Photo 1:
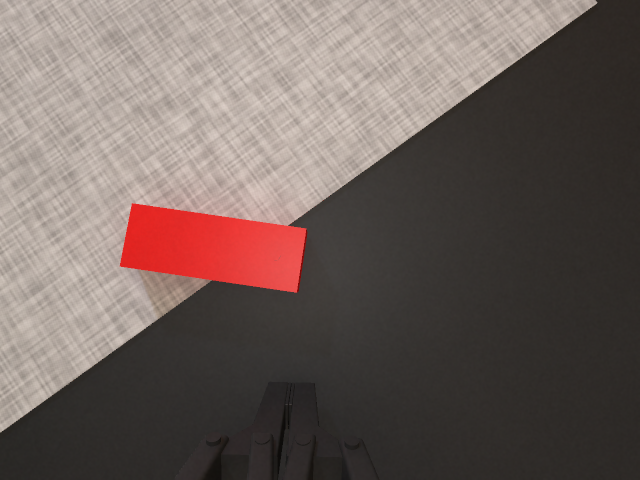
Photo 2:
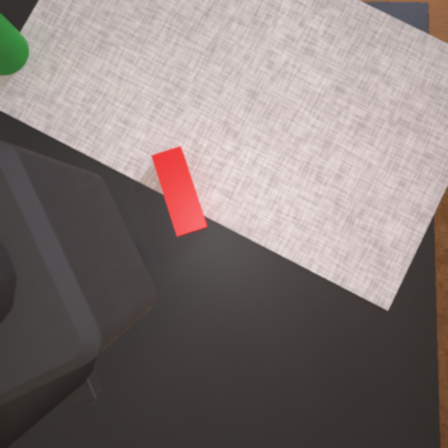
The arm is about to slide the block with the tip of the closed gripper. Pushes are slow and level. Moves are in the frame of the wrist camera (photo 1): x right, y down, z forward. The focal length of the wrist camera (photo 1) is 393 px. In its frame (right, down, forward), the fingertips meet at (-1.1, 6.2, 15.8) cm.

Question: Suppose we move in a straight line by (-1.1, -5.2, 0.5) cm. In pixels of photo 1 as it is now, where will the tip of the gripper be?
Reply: (264, 264)

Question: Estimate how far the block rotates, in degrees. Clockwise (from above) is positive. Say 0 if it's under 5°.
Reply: -18

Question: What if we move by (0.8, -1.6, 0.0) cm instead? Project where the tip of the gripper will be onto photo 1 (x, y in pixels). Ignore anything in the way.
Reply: (311, 354)
